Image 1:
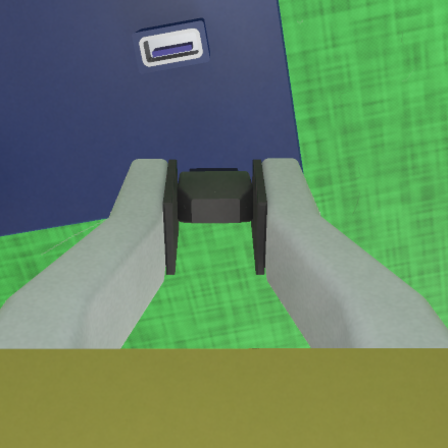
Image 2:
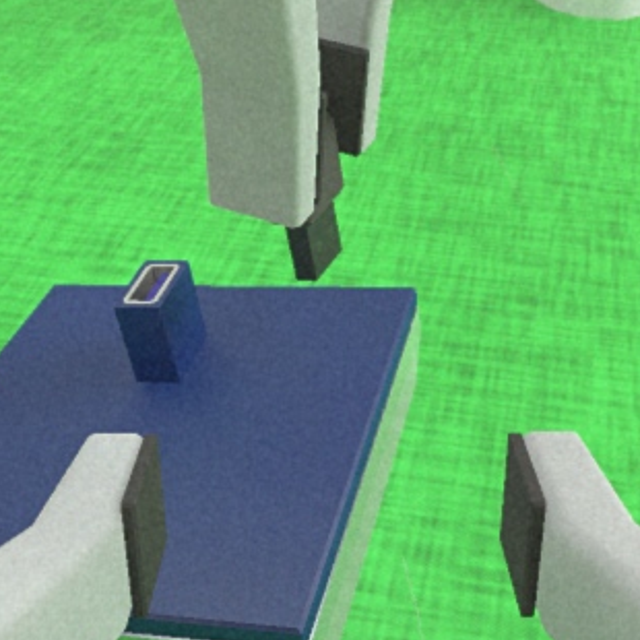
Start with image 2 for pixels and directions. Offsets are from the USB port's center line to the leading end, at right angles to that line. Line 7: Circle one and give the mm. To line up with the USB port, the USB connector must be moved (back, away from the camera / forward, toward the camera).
Back, away from the camera, 9 mm
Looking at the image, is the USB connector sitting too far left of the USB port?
No
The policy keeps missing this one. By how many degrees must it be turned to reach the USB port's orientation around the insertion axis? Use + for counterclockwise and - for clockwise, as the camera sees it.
10°
